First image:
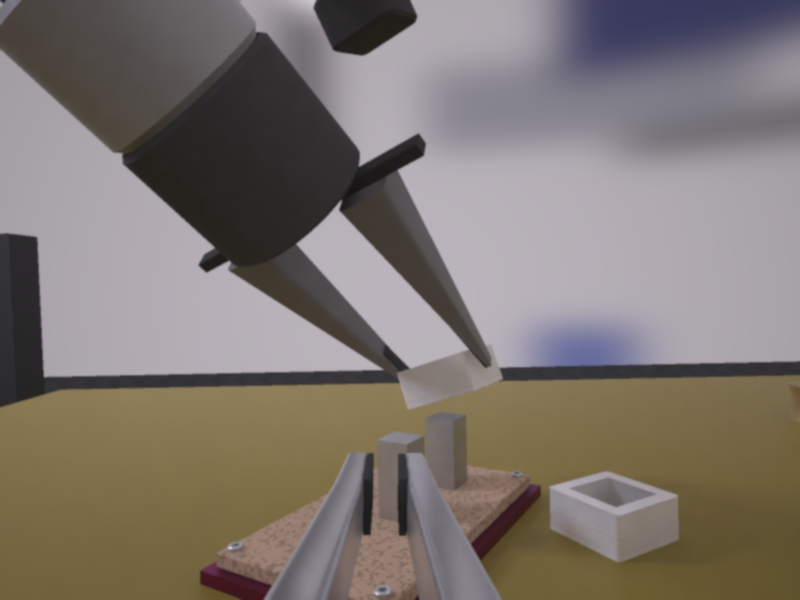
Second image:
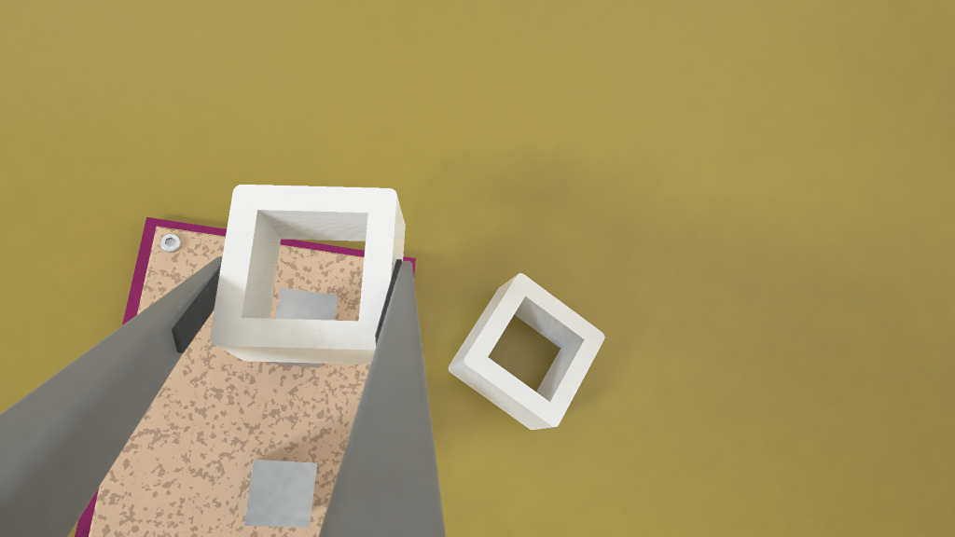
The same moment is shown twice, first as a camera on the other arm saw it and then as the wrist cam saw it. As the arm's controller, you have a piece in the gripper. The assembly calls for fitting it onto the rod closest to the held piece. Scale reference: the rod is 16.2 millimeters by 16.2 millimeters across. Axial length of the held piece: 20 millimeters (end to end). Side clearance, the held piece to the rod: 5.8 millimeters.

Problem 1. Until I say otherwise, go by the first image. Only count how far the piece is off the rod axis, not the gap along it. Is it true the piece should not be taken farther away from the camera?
Yes
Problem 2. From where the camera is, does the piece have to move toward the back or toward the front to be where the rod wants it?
front
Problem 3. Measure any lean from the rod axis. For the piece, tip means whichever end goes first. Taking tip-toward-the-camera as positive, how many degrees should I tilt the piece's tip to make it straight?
-9 degrees
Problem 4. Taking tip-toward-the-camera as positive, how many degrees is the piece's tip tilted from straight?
9 degrees
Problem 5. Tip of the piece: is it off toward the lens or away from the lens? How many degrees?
Toward the lens, 9°
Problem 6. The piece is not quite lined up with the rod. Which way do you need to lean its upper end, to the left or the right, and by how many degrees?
To the right, 16°
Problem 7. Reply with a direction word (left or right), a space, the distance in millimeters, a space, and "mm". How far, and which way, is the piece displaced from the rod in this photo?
right 6.1 mm
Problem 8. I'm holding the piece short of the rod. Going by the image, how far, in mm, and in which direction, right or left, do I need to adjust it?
6.1 mm, left
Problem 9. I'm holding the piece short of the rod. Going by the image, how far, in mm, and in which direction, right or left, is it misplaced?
6.1 mm, right
